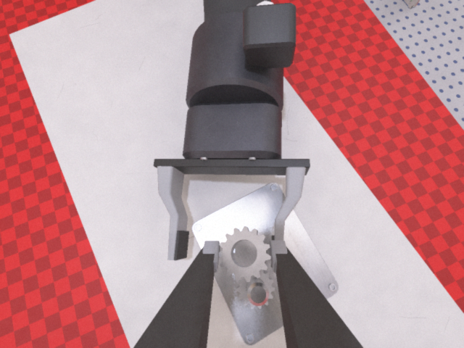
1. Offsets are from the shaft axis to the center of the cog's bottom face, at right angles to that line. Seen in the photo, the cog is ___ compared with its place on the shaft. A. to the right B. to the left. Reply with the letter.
B
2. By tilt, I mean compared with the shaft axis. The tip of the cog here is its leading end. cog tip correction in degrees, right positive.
-8
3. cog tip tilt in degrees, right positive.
8
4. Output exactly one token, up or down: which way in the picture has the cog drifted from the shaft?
up
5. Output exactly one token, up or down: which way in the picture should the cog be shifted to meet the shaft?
down
